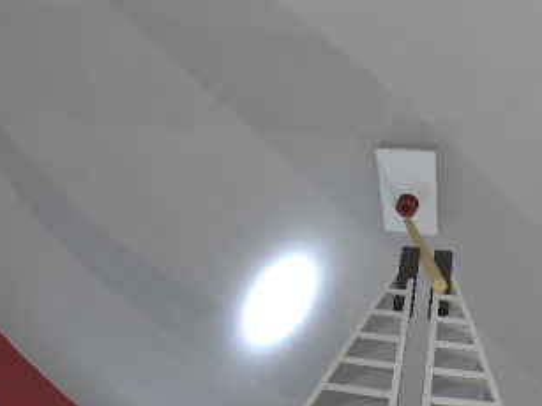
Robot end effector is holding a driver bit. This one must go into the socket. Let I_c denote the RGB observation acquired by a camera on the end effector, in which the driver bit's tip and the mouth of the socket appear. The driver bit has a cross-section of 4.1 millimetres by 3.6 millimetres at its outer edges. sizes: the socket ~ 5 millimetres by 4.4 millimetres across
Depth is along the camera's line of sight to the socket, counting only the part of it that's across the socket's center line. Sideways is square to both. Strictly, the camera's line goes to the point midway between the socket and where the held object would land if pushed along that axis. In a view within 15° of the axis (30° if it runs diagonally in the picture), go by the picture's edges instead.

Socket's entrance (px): [405, 208]
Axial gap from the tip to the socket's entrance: 11 mm
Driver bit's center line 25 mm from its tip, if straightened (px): [391, 254]
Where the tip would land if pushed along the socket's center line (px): [413, 207]
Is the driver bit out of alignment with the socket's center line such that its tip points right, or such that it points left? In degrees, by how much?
9.8° left
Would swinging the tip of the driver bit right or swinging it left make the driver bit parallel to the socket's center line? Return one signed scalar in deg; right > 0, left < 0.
9.8
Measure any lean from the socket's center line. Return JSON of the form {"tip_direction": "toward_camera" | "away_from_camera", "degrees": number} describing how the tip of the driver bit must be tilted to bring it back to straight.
{"tip_direction": "toward_camera", "degrees": 29.6}
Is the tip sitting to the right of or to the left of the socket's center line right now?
Right
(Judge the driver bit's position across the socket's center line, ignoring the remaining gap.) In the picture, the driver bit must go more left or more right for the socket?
More left
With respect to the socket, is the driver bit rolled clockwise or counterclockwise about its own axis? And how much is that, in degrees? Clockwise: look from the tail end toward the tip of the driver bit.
Unclear from this view: probably between 11.0° clockwise and 47.0° counterclockwise. A closer look or another angle would help.
